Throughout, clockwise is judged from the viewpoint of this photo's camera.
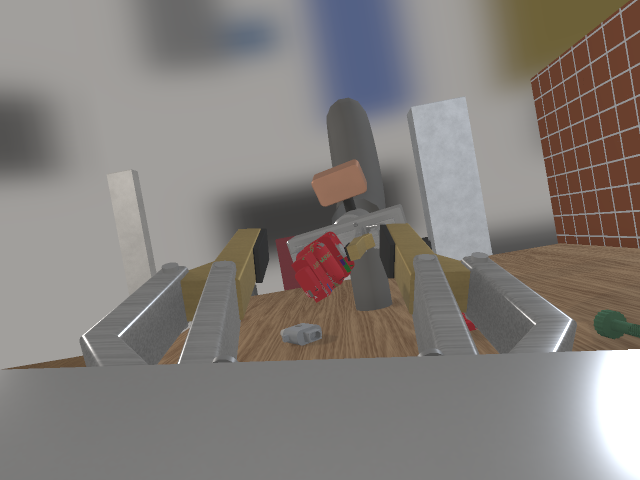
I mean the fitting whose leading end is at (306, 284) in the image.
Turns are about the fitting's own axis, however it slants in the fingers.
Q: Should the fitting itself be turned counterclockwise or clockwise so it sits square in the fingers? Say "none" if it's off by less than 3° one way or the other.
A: Clockwise
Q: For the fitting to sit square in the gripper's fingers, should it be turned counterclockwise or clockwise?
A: Clockwise
